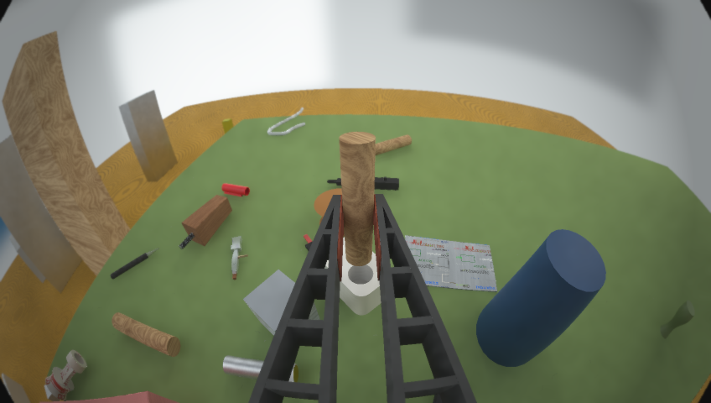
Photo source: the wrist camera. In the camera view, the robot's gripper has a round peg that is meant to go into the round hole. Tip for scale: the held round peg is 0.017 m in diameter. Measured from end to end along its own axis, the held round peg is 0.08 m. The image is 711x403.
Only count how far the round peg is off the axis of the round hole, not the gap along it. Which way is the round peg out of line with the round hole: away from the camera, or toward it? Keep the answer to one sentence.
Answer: It is out of line away from the camera.
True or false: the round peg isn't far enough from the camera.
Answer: False
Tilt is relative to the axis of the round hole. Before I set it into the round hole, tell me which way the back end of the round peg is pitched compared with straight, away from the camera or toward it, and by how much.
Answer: Away from the camera by 4°
